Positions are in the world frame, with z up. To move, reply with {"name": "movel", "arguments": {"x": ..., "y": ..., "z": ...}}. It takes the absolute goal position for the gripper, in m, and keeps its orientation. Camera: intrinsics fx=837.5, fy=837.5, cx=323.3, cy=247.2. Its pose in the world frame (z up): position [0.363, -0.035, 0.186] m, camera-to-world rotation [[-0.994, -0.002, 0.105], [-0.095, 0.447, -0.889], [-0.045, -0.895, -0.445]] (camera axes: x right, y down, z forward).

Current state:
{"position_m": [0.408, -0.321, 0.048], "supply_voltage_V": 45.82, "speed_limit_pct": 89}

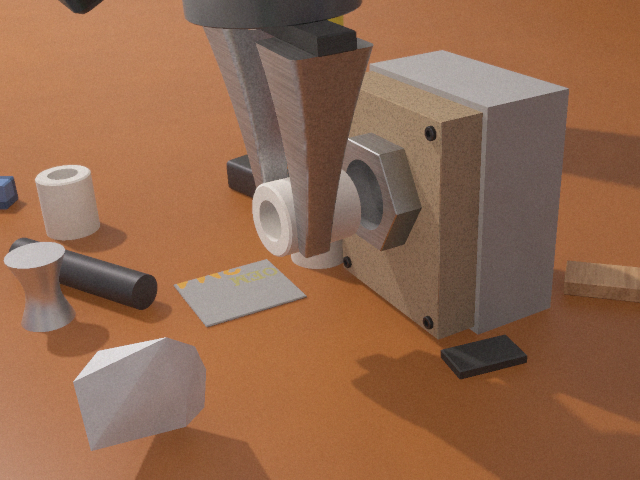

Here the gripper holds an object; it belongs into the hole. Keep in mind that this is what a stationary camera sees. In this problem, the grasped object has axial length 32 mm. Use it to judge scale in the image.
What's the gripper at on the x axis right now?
0.408
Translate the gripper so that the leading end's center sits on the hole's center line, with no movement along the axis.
{"name": "movel", "arguments": {"x": 0.409, "y": -0.322, "z": 0.048}}
